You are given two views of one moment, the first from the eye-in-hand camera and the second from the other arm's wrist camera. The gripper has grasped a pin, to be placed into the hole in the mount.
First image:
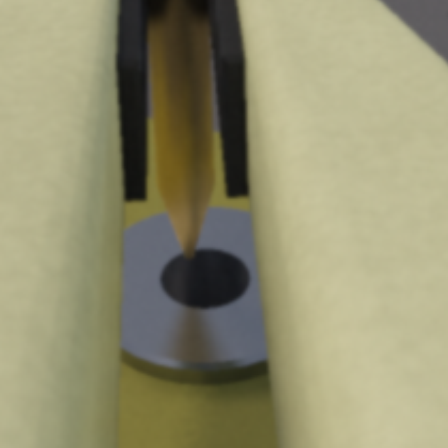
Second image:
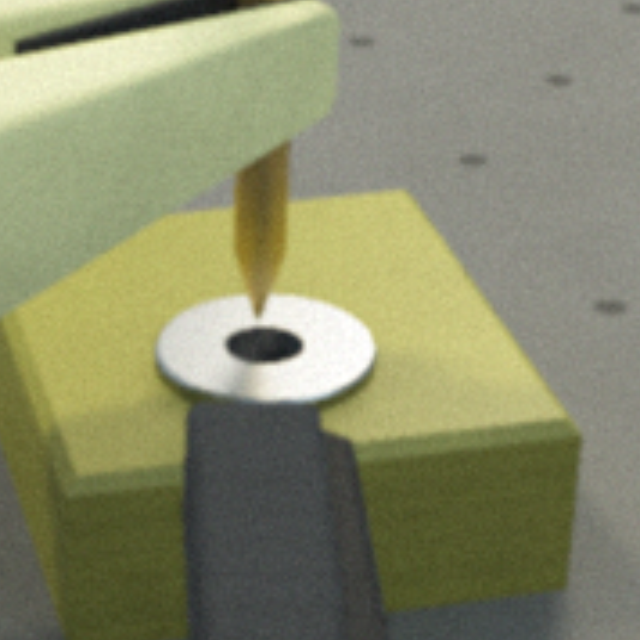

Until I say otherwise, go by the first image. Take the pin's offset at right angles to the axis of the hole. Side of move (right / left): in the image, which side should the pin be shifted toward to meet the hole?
Right

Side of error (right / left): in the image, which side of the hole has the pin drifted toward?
Left
